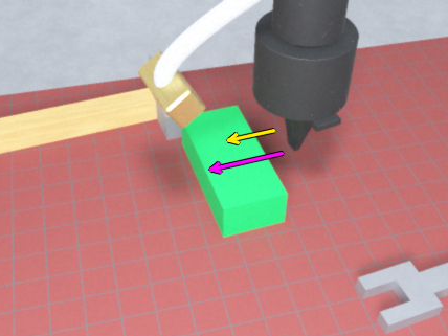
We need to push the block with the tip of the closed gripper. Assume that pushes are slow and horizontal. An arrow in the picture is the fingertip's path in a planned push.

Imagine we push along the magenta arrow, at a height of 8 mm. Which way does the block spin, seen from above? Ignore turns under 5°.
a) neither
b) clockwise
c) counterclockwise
c
